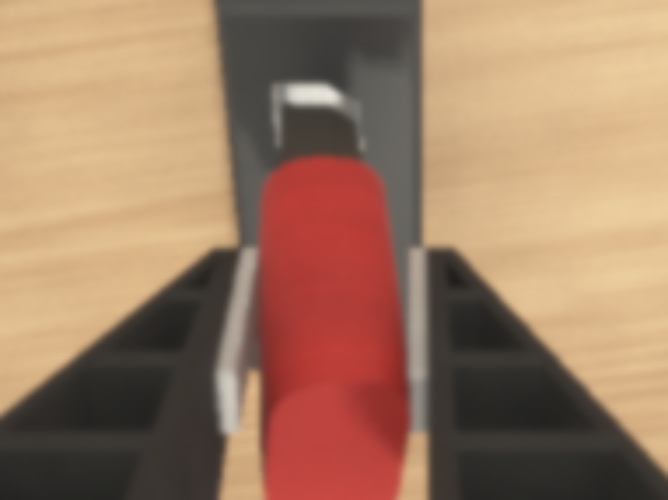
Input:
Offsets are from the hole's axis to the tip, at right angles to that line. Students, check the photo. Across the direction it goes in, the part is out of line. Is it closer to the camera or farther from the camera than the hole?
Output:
Closer
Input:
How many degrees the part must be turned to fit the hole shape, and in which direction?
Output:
6° counterclockwise
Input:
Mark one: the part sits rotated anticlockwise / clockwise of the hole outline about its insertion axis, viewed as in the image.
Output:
clockwise
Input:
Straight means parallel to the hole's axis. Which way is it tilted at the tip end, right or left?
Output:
left
